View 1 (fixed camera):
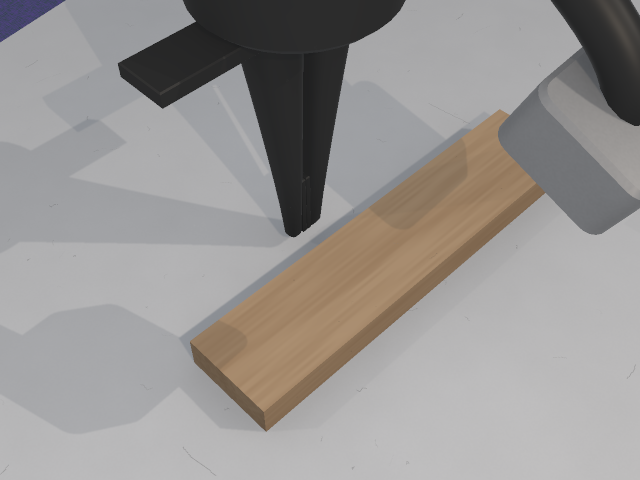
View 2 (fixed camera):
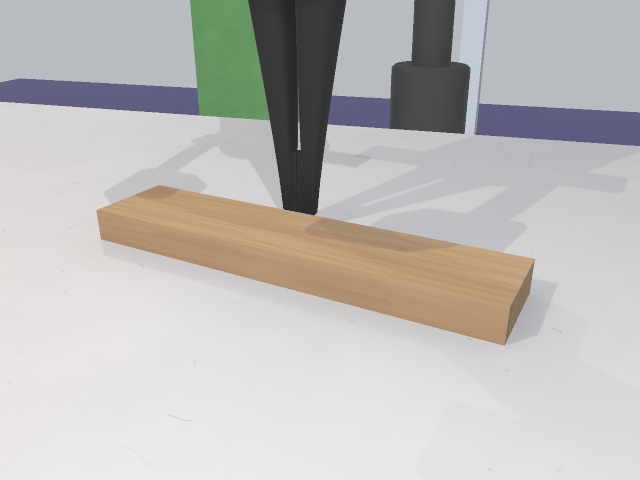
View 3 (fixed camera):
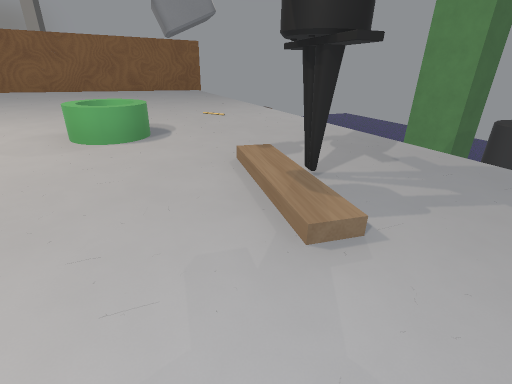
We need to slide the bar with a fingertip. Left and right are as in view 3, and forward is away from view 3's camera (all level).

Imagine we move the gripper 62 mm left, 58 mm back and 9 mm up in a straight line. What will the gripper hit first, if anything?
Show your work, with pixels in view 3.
Path of the gripper's tip: (310, 168) to (246, 179)
Height above the table: 7 mm to 16 mm
After 16 mm, a finger hits the bar at (295, 163).
Answer: The bar
